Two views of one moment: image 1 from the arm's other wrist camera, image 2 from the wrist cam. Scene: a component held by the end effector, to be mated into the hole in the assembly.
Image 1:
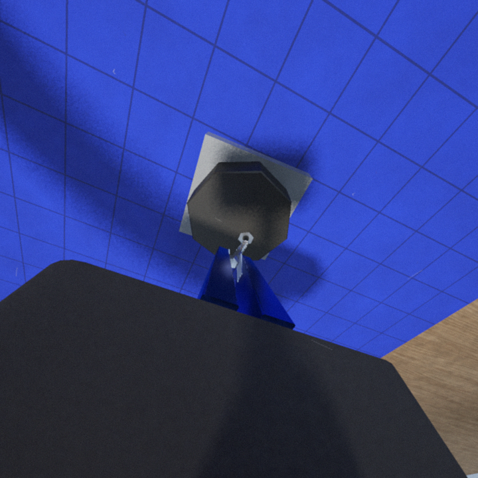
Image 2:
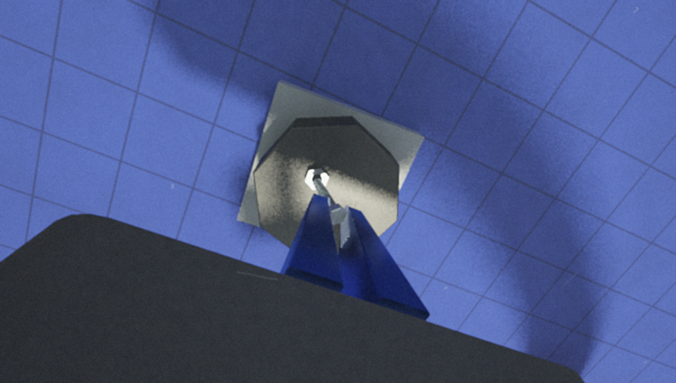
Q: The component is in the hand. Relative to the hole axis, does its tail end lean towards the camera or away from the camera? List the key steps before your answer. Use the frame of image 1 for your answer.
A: Leading end at [245, 243]
30 mm back along its center line: [232, 261]
If it were straight, that would be at [245, 268]
The difference has a component of 4.8 px towards the camera
At about 1.16 px/mm, that's 4.8 / 1.16 = 4.1 mm
Its tail end leans asin(4.1 / 30) = 8° that way, so its leading end points away from the camera
So: towards
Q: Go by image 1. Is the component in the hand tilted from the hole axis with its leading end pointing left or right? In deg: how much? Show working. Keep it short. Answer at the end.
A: Leading end at [245, 243]
30 mm back along its center line: [232, 261]
If it were straight, that would be at [245, 268]
The difference has a component of 12.9 px left
At about 1.51 px/mm, that's 12.9 / 1.51 = 8.5 mm
Its tail end leans asin(8.5 / 30) = 16° that way, so its leading end points right
So: 16 deg right
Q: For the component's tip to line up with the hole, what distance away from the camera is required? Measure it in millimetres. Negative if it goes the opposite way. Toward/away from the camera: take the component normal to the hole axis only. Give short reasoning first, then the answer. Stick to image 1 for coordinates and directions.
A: Image 1: leading end at [245, 243], hole at [245, 238]
Image 2: leading end at [317, 182], hole at [316, 179]
Let g be the gap along the axis, d the offset away from image 1's camera, and s the offset to the right in image 1
s ≈ -0.2 mm
In image 1 it looks 3.6 mm out along the axis: 0.54 g + 0.84 d = 3.6
In image 2 it looks 1.6 mm out along the axis: 0.35 g - 0.93 d + 0.07 s = 1.6
Solving: g = 5.9 mm, d = 0.5 mm
So: -0.5
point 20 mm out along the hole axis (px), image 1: [245, 253]
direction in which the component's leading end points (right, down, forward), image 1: [0.33, -0.41, 0.85]
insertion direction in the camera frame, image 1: [0.05, -0.55, 0.83]
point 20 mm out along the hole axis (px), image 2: [316, 194]
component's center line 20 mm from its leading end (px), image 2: [329, 202]
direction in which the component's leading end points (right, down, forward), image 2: [-0.33, -0.47, 0.82]
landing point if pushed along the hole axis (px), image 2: [317, 178]
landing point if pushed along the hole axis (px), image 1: [245, 238]
